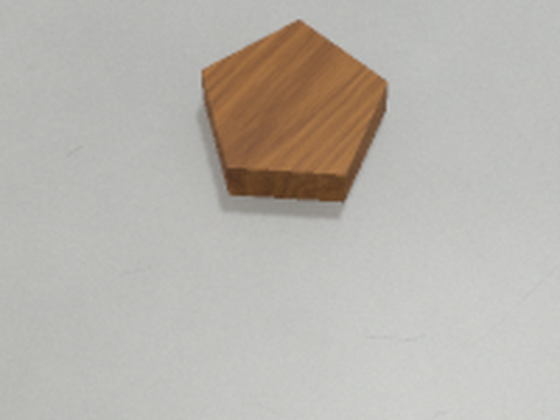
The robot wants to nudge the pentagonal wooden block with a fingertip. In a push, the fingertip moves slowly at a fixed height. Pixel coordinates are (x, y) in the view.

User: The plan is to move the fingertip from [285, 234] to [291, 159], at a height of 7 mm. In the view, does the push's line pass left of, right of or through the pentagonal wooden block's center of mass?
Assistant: Through it

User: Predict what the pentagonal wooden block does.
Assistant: It slides along with almost no turn.
